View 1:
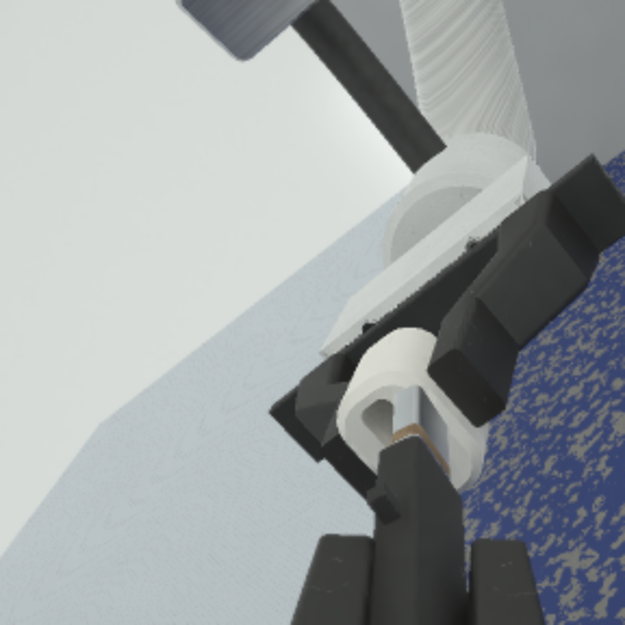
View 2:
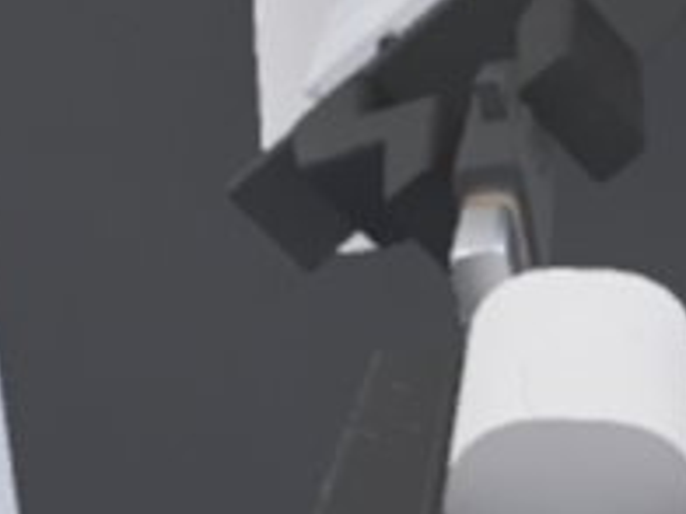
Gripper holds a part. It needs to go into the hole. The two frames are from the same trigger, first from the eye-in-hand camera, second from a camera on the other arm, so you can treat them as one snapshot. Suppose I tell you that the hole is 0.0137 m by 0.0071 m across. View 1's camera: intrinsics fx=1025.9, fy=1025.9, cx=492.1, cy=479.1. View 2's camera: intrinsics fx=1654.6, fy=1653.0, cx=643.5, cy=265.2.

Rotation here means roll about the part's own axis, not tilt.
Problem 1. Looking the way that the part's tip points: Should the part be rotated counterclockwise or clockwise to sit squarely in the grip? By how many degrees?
31° clockwise
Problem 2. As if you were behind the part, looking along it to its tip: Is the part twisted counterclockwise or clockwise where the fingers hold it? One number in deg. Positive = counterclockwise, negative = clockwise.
31
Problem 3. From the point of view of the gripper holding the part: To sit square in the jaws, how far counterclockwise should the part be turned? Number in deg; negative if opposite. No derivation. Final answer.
-31
